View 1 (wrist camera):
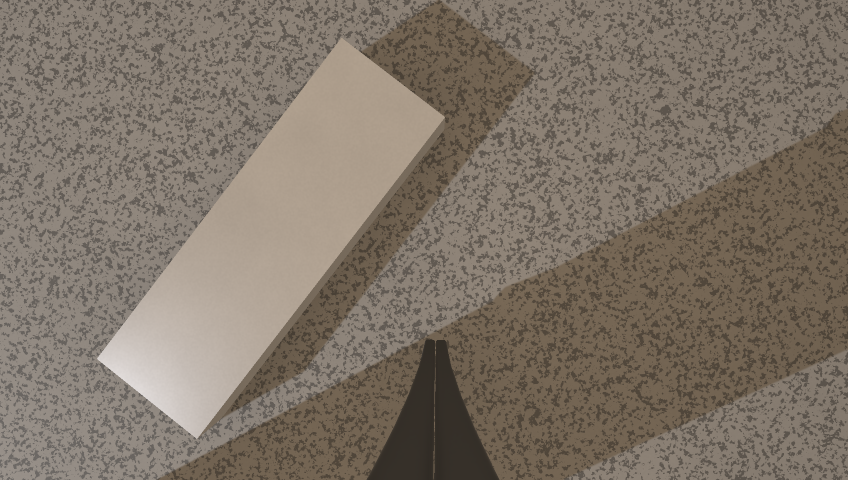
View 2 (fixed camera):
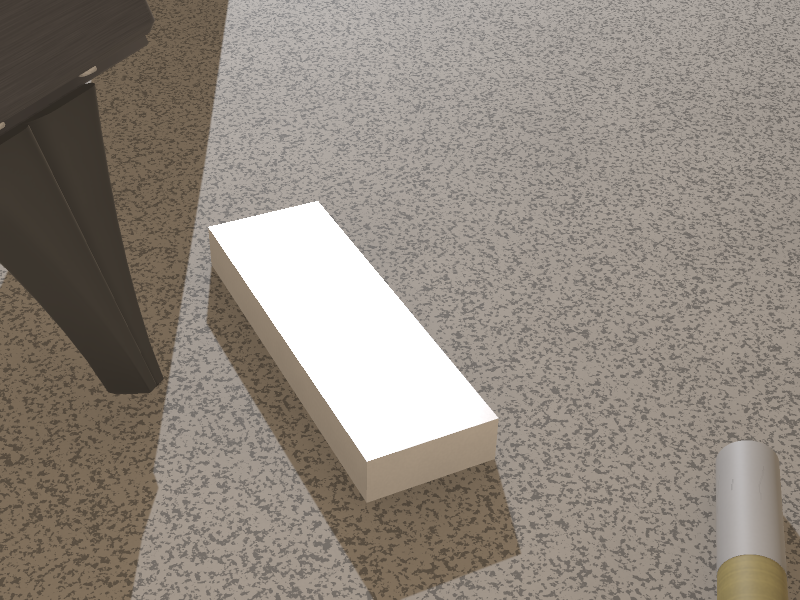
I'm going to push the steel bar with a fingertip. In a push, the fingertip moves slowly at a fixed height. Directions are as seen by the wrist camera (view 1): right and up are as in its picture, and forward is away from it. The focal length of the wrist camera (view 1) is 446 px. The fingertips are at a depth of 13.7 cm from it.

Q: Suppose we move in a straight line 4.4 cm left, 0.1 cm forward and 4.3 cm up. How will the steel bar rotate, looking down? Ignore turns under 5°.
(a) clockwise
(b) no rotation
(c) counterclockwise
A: c
